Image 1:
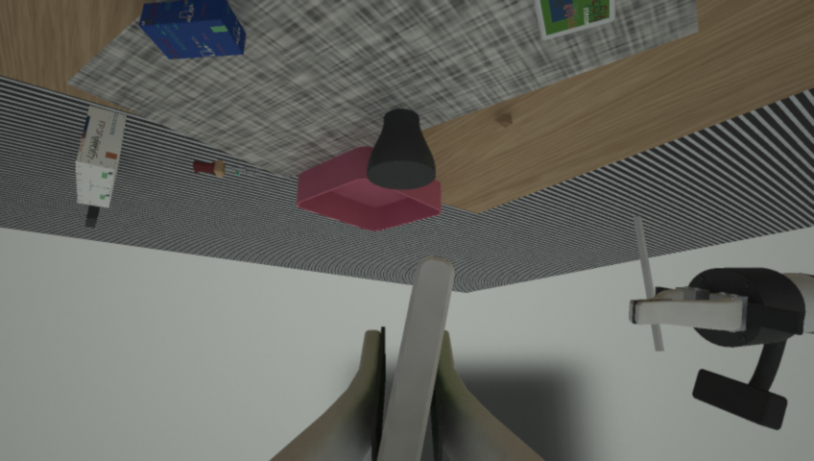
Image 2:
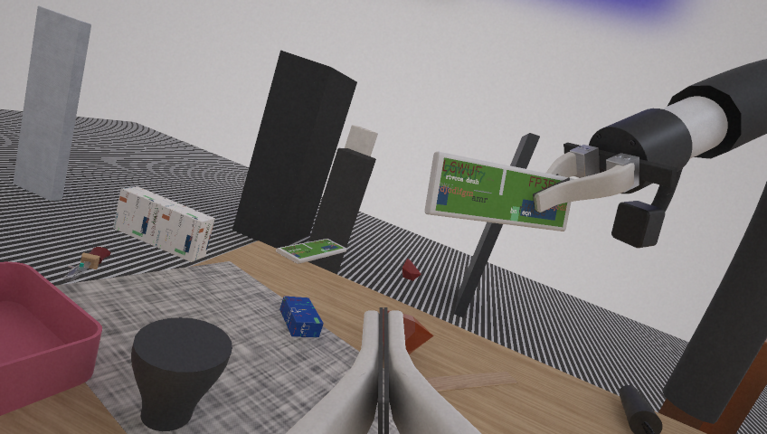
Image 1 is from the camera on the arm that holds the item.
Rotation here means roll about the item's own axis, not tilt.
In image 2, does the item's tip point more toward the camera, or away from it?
toward
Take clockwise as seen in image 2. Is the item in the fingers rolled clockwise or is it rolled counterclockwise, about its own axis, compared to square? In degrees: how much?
counterclockwise, 12°
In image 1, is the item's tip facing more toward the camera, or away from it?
away
